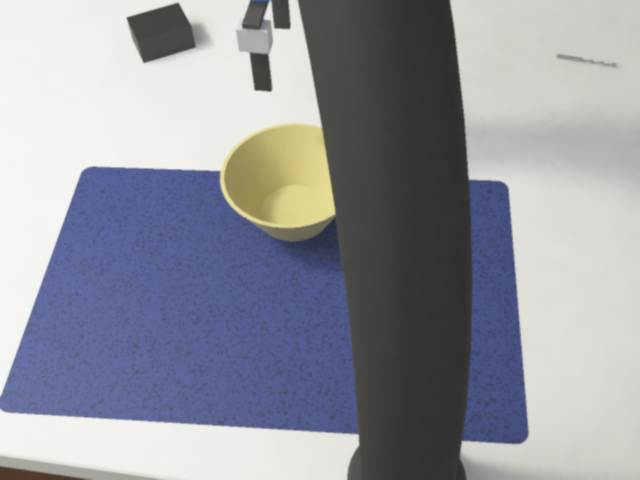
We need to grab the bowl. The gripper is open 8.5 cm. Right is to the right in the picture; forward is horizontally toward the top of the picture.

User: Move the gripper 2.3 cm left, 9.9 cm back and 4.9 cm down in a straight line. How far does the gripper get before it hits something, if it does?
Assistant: All the way
